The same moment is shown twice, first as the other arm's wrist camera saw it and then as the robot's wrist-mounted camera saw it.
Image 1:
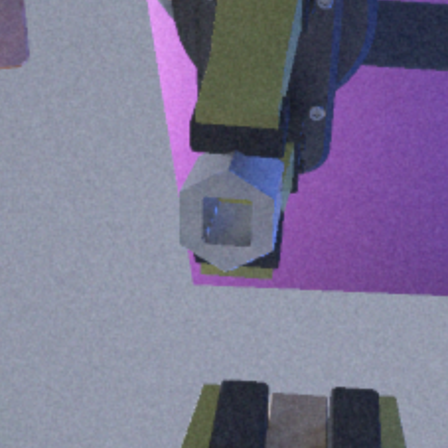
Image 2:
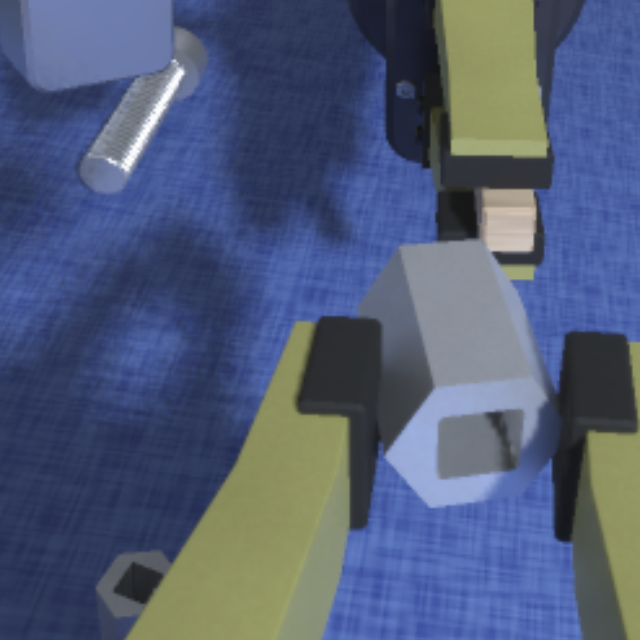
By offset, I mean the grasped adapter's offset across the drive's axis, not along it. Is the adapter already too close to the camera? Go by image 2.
Yes
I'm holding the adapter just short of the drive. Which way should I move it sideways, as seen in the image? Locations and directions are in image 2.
Right.
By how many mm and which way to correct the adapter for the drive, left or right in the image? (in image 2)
11.4 mm right
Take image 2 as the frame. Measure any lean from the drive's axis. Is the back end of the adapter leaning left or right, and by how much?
Right, 8.9°
